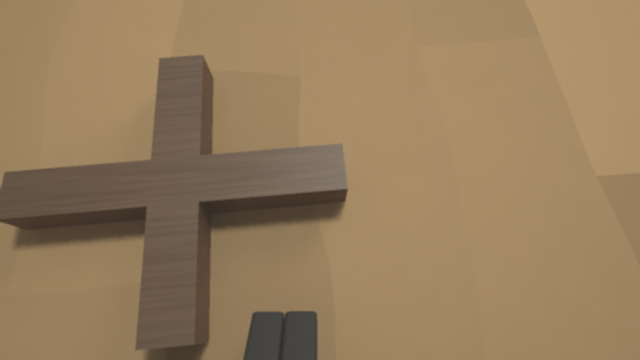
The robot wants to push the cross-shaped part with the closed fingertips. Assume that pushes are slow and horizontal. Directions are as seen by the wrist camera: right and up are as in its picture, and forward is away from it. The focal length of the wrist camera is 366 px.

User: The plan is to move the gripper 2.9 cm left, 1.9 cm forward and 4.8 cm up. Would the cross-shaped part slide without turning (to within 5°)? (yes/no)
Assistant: no
